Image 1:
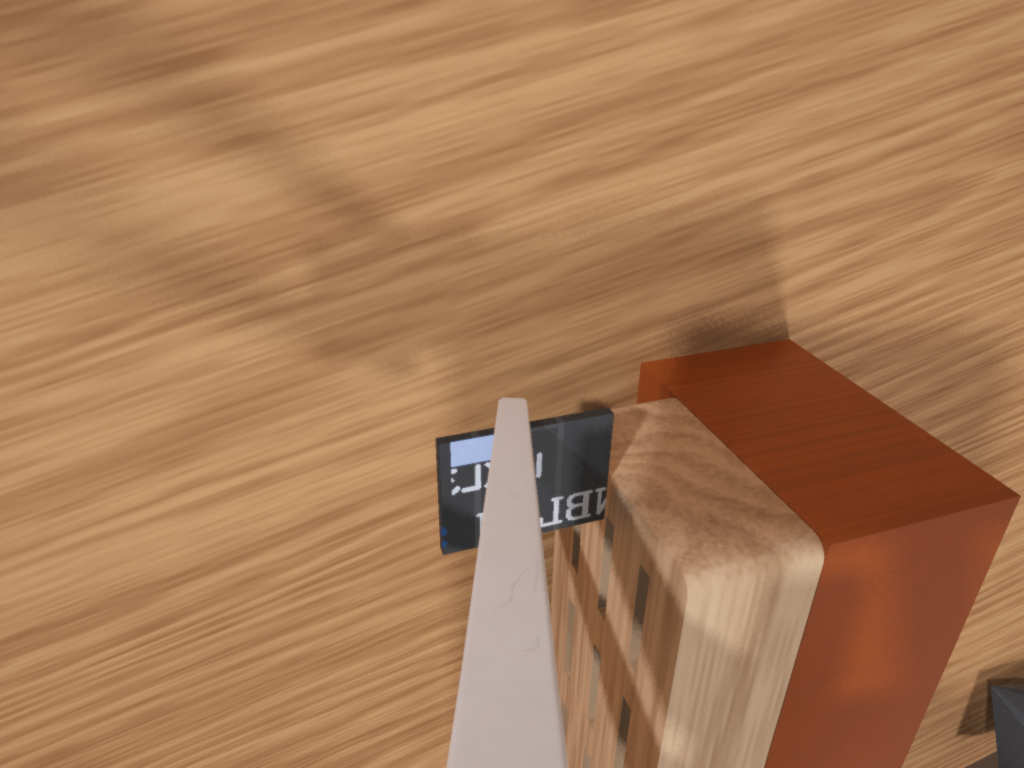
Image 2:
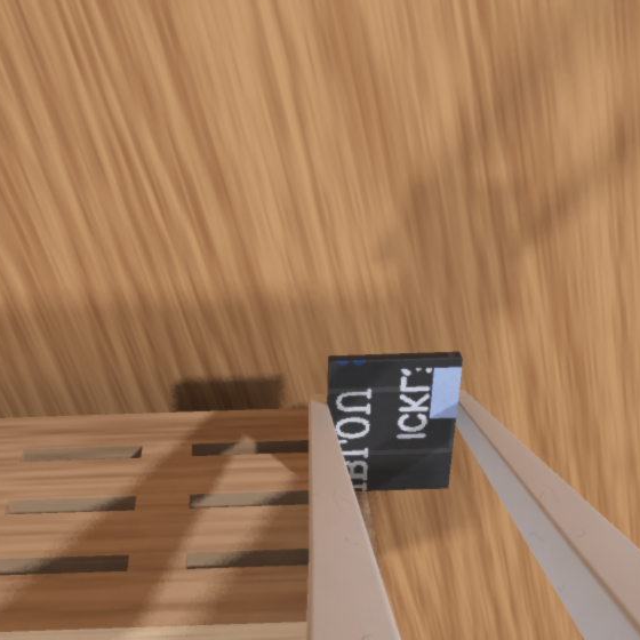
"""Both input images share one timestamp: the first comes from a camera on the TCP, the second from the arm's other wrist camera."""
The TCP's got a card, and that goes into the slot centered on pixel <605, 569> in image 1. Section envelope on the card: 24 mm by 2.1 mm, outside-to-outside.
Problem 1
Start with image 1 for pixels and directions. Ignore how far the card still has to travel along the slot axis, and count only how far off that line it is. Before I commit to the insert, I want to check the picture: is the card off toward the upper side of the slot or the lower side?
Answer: It's off toward the upper side in the picture.
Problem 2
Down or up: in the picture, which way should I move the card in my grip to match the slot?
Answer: down
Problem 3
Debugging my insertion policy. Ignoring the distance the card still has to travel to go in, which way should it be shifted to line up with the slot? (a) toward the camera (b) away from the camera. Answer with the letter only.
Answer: b
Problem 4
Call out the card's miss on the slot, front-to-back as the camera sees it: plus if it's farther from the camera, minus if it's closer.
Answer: -17.9 mm
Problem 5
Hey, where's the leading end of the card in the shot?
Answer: (607,465)
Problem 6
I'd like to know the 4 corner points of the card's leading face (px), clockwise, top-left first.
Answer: (609,407), (614,413), (604,519), (600,512)
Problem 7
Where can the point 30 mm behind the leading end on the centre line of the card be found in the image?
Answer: (450,496)
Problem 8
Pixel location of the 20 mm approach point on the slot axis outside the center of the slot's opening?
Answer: (512,592)
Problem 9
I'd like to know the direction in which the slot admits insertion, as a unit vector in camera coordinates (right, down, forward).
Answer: [0.95, -0.15, 0.29]
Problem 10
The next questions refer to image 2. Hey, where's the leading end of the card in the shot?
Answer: (386,487)
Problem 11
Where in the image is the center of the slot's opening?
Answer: (253,499)
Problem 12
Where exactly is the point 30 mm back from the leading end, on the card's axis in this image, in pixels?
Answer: (394,365)
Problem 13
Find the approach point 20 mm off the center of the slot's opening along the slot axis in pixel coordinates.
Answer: (251,421)
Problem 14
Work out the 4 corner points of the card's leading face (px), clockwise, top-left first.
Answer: (325,485), (445,481), (448,489), (326,493)
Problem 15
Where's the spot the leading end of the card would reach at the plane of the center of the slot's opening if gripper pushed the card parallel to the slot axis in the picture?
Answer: (386,493)
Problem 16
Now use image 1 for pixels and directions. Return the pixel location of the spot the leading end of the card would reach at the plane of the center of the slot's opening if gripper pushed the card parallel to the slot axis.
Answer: (615,463)
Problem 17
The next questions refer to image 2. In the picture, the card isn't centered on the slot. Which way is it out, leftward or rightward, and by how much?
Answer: Rightward, 26.1 mm
